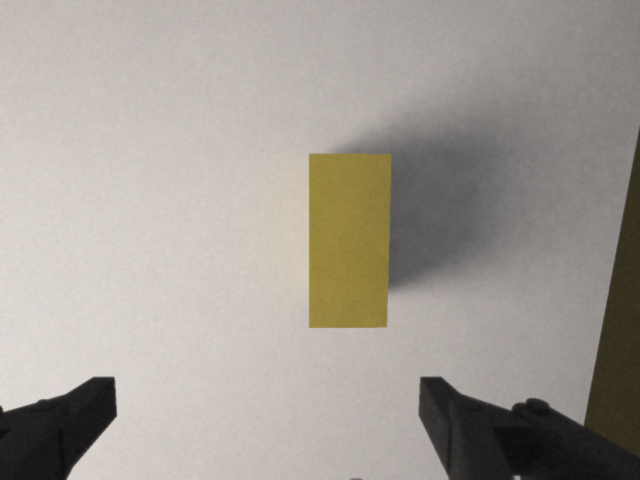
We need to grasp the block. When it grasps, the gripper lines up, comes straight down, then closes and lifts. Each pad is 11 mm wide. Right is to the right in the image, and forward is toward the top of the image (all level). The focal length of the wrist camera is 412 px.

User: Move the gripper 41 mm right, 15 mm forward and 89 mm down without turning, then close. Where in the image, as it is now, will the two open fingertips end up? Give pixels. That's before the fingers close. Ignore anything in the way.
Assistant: (291, 270) and (457, 271)

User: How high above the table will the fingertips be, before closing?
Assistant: 24 mm

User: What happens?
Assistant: It's held firmly, and lifts cleanly.

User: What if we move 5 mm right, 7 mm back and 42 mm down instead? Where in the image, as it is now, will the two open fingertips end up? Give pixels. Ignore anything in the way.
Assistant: (185, 354) and (402, 354)

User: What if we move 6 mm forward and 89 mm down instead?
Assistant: (204, 290) and (370, 290)

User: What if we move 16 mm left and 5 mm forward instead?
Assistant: (54, 379) and (360, 379)

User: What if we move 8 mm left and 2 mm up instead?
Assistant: (79, 402) and (390, 401)

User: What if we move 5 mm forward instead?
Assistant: (114, 377) and (419, 377)

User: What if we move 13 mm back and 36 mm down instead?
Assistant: (166, 379) and (391, 379)

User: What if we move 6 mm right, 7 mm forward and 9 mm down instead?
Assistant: (150, 357) and (431, 357)
